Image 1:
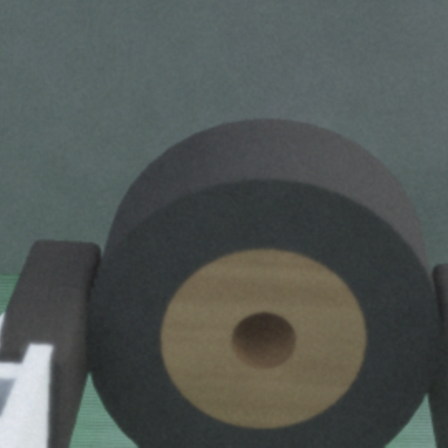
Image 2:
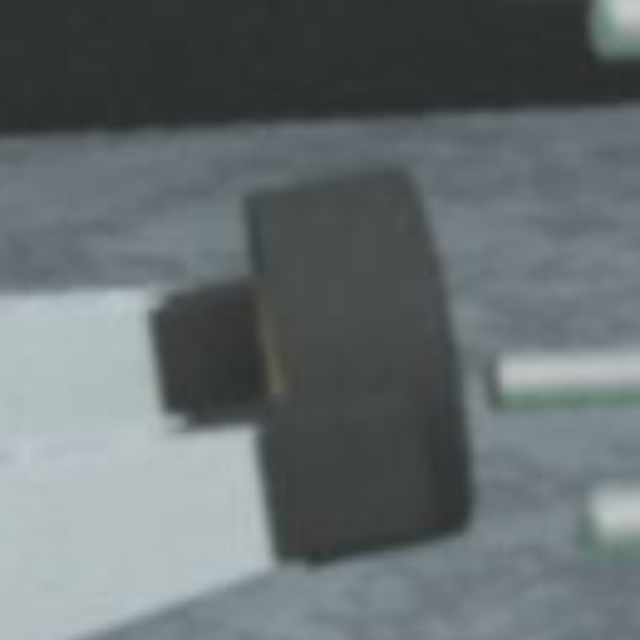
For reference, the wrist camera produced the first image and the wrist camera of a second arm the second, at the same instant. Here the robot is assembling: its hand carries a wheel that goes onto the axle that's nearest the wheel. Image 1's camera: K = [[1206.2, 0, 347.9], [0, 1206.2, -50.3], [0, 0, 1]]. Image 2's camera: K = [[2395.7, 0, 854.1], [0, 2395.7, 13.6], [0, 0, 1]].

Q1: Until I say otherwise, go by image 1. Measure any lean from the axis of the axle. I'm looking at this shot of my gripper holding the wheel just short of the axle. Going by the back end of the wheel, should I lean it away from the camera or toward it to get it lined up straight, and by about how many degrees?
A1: Toward the camera, 9°

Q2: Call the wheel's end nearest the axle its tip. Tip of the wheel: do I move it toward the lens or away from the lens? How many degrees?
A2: Away from the lens, 9°

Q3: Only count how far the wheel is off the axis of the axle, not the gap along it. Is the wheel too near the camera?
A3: Yes

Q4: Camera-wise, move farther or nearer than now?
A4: Farther
